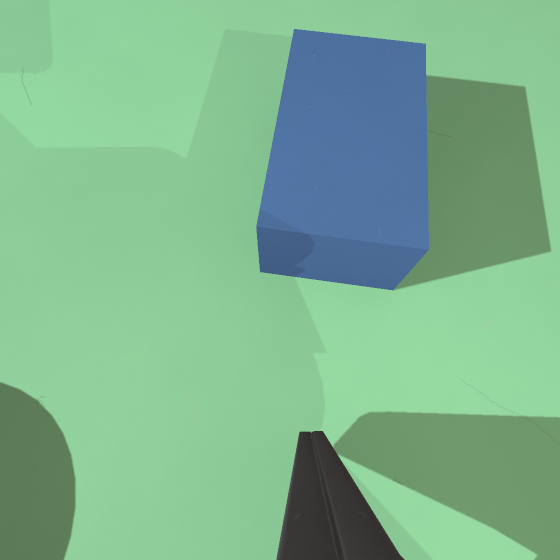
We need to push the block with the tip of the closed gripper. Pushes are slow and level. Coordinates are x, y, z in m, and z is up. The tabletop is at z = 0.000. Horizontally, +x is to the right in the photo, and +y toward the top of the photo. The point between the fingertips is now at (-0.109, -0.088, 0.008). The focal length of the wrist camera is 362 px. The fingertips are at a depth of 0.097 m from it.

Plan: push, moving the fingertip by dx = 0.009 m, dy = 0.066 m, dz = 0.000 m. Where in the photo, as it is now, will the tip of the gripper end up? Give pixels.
(331, 229)

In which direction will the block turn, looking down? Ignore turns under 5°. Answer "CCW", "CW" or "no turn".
no turn

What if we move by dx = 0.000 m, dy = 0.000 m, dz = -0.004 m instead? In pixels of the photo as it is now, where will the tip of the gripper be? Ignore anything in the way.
(309, 443)
